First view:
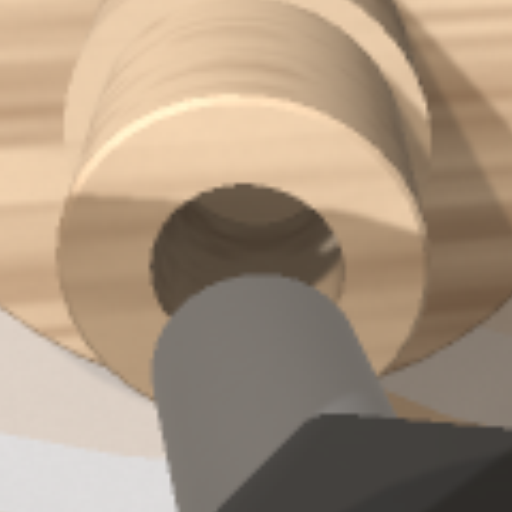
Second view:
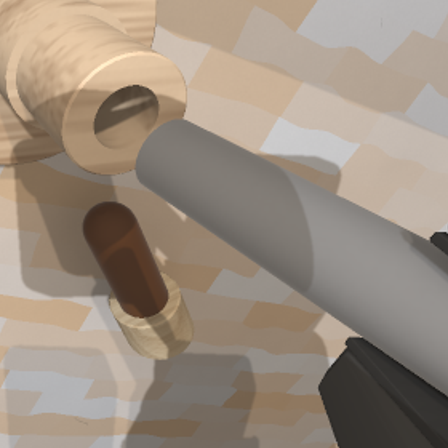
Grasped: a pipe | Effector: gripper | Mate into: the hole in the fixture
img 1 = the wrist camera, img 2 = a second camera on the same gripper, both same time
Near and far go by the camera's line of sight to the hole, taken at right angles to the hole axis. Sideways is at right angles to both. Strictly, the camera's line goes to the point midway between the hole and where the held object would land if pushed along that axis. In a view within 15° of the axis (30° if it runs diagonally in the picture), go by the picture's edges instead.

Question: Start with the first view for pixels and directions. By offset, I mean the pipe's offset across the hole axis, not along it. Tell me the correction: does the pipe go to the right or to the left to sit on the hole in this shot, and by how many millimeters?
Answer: To the left, 1 millimeter
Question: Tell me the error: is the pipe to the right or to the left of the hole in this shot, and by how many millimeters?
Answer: To the right, 1 millimeter
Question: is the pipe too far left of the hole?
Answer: no
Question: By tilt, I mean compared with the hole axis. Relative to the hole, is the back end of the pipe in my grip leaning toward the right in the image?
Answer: Yes
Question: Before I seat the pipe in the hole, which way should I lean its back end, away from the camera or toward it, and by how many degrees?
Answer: Away from the camera, by 4 degrees.
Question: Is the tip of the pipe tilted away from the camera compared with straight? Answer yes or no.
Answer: yes
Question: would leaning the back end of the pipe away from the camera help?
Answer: yes
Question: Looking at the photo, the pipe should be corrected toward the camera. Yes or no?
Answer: Yes
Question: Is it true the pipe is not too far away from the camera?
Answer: No
